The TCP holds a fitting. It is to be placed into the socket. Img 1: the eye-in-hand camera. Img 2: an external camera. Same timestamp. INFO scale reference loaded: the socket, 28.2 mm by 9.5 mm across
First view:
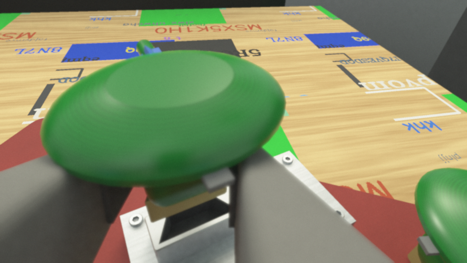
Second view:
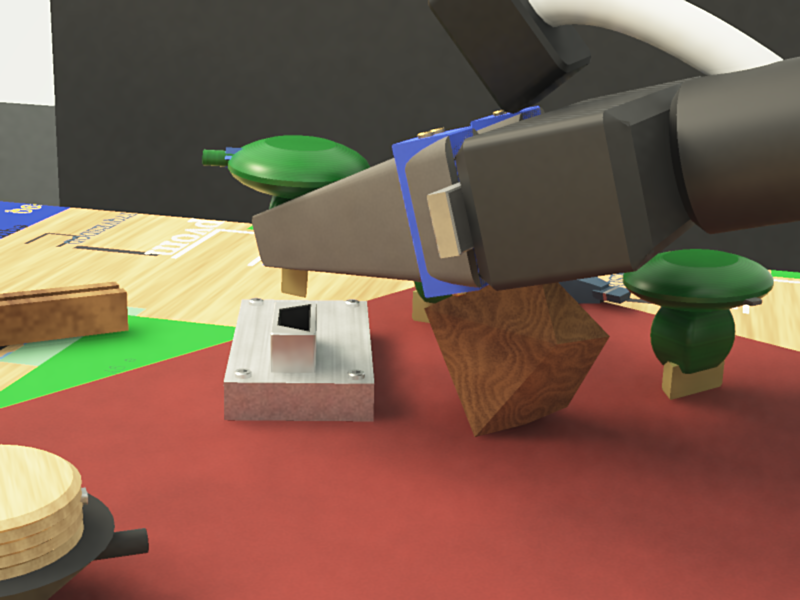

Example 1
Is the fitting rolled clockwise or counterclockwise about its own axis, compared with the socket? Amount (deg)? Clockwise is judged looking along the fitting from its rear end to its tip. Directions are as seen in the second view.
0°

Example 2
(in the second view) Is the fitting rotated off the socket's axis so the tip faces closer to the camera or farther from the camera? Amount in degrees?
0°

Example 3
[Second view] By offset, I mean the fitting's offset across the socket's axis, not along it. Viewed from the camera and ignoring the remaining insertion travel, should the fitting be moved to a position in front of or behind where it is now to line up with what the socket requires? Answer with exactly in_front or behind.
behind

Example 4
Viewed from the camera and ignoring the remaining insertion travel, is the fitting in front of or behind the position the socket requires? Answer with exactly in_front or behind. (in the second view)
in_front

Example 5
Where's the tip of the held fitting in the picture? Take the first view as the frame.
[186, 198]

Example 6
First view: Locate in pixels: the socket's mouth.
[195, 213]

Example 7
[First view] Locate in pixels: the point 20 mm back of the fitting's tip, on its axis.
[182, 157]

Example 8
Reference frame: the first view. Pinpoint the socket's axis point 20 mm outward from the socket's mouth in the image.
[191, 178]

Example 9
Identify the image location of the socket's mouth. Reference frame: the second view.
[294, 317]

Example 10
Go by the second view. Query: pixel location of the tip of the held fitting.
[294, 286]

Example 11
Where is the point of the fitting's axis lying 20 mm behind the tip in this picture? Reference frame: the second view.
[297, 225]

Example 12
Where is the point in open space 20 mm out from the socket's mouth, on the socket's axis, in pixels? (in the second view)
[294, 257]

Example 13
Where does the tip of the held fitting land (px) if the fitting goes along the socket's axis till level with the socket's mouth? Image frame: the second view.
[294, 319]

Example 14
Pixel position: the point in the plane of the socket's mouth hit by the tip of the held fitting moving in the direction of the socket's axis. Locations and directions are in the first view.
[189, 216]
